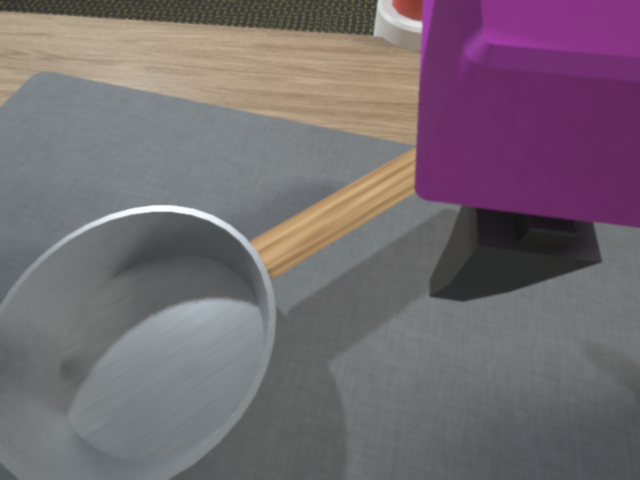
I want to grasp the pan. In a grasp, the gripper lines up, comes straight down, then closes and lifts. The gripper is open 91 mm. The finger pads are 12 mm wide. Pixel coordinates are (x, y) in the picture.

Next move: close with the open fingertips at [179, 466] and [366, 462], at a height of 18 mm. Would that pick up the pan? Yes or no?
No
